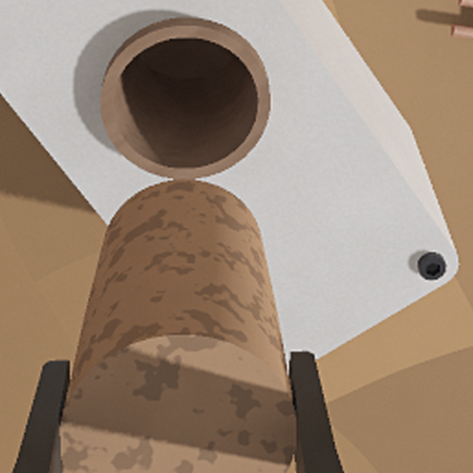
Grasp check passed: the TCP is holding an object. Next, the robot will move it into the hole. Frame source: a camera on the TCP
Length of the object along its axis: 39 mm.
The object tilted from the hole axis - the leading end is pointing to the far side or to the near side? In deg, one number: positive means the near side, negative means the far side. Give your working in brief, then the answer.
If it were straight, the object would be seen about 34° from end-on
It's seen about 32° from end-on
Its tail end leans 34 - 32 = 2° to the near side, so its leading end points to the far side
Answer: -2
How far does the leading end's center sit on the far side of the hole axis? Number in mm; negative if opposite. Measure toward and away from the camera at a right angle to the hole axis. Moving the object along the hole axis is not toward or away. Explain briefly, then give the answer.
Leading end at (183,250), hole at (185,104)
Gap along the axis ≈ 43.5 mm
Pushed straight in, it lands at (186,113)
Its miss has a component of 9.7 px to the far side
Scale that way ≈ 4.89 px/mm
Offset = 9.7 / 4.89 = 2.0 mm
Answer: 2.0
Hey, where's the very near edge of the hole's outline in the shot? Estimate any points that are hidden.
(187,37)
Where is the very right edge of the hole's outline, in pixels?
(258,104)
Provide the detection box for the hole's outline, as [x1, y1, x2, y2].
[113, 37, 258, 168]
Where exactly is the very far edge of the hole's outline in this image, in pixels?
(184,168)
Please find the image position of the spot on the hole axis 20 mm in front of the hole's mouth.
(184,158)
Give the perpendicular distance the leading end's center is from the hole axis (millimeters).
2.0
